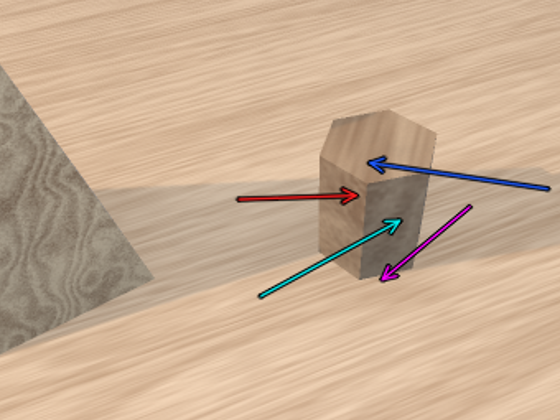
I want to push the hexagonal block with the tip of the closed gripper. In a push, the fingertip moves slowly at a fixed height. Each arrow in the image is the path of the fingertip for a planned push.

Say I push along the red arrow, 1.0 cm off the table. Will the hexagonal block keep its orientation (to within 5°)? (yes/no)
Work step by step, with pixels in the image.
The push goes from [238, 199] to [355, 195].
In the image, it goes mostly right.
The center of mass is at [374, 196]. Projected to the push's height, it's at [371, 220].
The push's line passes above the center of mass.
Pushing right, above the center of mass, turns it clockwise.
Answer: no
